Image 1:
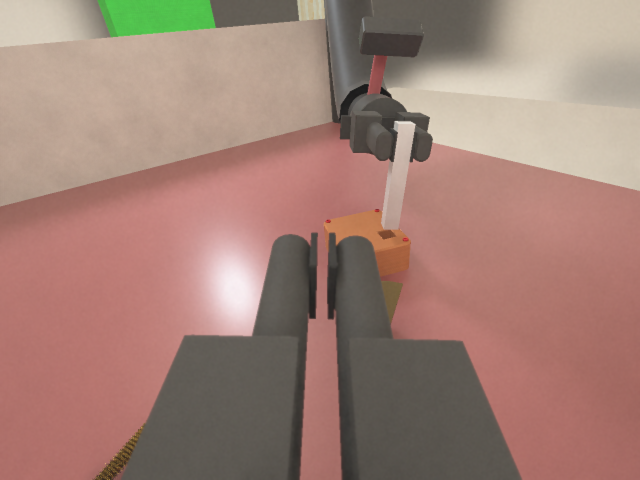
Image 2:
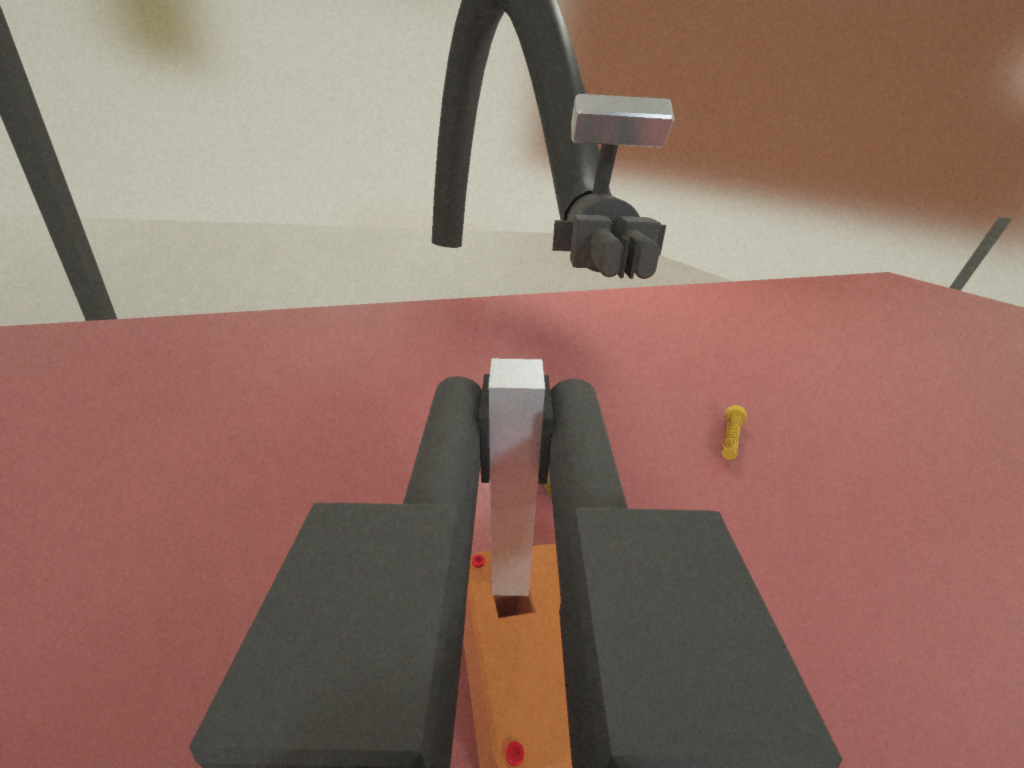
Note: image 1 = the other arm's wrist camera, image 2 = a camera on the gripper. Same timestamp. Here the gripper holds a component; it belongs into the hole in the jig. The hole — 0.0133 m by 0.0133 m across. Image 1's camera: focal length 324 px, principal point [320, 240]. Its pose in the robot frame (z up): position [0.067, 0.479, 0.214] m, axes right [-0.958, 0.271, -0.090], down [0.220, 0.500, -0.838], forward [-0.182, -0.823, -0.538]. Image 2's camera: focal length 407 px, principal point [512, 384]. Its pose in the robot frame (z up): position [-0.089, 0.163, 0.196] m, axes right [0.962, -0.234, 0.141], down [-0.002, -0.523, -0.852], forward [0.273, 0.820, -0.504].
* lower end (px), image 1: [389, 226]
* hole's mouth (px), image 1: [387, 233]
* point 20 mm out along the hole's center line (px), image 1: [387, 214]
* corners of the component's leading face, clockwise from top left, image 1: [381, 223], [394, 223], [398, 229], [383, 229]
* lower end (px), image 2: [510, 578]
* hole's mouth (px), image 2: [512, 596]
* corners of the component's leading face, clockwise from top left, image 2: [493, 561], [527, 562], [528, 595], [492, 595]
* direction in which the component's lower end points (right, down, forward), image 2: [-0.02, 0.83, 0.56]
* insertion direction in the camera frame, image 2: [-0.14, 0.85, 0.50]
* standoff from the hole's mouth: 8.8 mm
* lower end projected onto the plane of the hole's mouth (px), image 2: [507, 592]
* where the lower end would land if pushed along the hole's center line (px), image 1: [389, 234]
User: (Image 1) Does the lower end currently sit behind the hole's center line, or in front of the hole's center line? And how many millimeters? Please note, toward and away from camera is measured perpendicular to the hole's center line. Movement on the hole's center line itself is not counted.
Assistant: 1.1 mm in front
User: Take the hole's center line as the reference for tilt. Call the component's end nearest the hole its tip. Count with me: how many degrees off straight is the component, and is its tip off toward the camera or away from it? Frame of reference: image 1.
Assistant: 5 degrees, toward the camera.
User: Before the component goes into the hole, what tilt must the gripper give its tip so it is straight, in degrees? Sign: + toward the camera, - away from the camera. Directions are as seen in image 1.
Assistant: -5°
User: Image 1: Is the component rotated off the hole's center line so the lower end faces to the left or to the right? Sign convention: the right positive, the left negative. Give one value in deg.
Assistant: -6
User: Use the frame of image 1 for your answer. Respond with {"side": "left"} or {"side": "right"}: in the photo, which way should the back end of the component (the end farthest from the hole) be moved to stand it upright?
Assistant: {"side": "left"}
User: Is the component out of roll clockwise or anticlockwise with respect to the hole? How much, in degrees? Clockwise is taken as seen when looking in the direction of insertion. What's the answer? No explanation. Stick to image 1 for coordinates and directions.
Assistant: 14 degrees clockwise
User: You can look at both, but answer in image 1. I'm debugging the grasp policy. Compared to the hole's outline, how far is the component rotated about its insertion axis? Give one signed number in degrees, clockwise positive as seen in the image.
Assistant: 14°
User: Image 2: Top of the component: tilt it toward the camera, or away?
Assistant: Away
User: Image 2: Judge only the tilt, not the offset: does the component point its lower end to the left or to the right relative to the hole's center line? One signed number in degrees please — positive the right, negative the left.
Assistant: 6
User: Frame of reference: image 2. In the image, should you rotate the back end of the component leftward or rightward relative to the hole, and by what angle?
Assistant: Rightward, 6°
